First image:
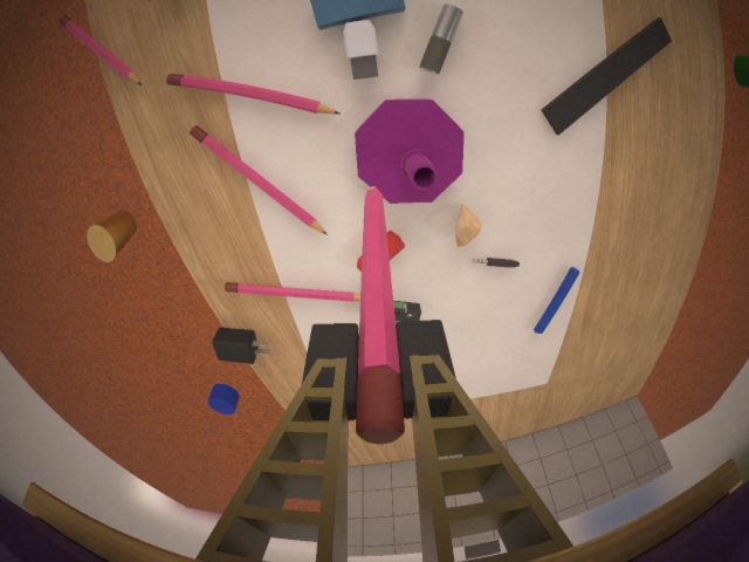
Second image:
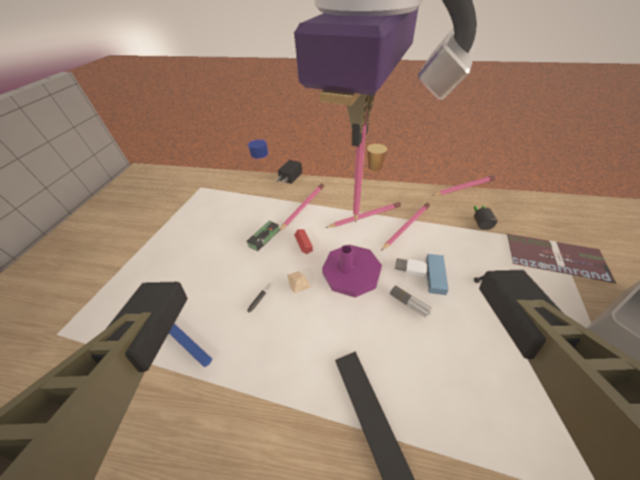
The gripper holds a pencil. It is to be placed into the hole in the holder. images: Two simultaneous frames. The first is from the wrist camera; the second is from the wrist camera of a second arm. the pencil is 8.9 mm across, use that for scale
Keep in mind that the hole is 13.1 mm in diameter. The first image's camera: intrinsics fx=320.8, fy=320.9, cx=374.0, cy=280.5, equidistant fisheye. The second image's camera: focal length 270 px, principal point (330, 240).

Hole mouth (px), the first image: (424, 177)
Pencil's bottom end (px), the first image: (373, 186)
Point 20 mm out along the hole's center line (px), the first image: (430, 187)
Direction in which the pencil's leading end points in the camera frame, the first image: [-0.01, -0.57, 0.82]
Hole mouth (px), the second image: (346, 249)
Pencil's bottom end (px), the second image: (355, 222)
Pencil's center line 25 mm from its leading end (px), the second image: (356, 207)
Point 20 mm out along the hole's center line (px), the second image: (346, 238)
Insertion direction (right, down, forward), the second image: [0.02, 0.68, 0.73]
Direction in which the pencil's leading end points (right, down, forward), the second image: [0.02, 0.68, 0.73]
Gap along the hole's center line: 0.0191 m
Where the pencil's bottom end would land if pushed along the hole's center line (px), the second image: (354, 233)
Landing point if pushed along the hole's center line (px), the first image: (372, 176)
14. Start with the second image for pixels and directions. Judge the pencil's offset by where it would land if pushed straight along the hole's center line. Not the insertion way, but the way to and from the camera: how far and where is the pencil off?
29.2 mm too far from the camera
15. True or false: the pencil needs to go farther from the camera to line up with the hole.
False
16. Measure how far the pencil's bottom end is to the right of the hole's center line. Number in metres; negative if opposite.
+0.0097
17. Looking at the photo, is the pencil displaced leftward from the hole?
No
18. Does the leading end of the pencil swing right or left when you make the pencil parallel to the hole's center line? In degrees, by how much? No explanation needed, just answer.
0.2° right
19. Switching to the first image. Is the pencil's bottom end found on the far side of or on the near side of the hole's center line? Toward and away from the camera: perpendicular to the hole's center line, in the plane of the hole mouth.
Near side
